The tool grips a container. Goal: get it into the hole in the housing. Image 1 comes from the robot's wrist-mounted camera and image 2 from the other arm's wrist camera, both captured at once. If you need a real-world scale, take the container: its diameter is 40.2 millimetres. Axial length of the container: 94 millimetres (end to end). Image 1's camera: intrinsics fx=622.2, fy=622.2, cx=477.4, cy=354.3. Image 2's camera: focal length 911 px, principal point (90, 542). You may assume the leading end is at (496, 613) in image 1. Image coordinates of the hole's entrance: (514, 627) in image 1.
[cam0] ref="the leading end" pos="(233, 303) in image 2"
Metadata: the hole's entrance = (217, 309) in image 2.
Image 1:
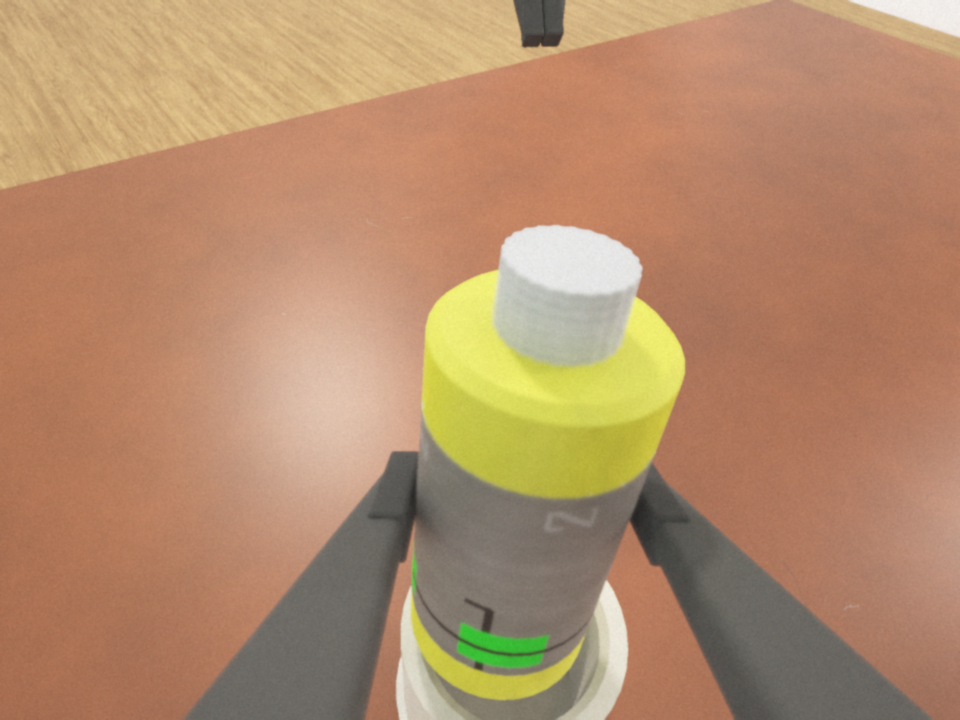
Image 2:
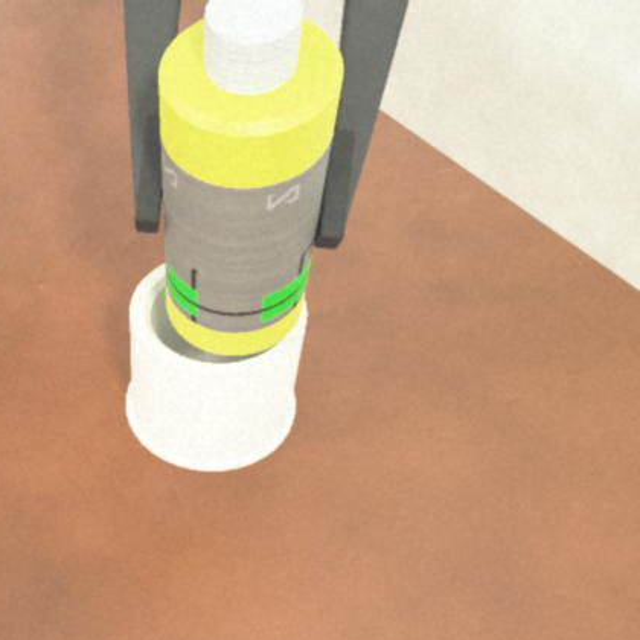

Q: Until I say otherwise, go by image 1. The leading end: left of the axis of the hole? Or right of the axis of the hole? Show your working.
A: Leading end at (496, 613), hole at (514, 627)
Gap along the axis ≈ 4.0 mm
Pushed straight in, it lands at (494, 620)
Its miss has a component of 20.8 px left
Scale that way ≈ 4.27 px/mm
Offset = 20.8 / 4.27 = 4.9 mm
So: Left
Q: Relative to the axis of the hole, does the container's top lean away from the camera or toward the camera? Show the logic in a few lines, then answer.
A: If it were straight, the container would be seen about 22° from end-on
It's seen about 31° from end-on
Its top leans 31 - 22 = 9° away from the camera, so its leading end points toward the camera
So: Away
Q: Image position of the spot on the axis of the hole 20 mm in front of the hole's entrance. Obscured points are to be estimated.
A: (525, 591)
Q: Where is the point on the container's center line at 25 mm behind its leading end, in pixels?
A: (510, 548)
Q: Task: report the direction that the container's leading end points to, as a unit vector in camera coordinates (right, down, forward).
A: [-0.10, 0.79, 0.60]
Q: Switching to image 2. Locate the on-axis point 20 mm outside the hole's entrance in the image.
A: (222, 257)
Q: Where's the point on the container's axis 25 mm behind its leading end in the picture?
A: (237, 245)
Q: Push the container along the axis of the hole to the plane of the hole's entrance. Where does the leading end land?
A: (232, 313)
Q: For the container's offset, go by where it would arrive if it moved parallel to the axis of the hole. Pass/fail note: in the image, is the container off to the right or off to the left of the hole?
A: Off to the right
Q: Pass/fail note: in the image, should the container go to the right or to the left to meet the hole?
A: To the left
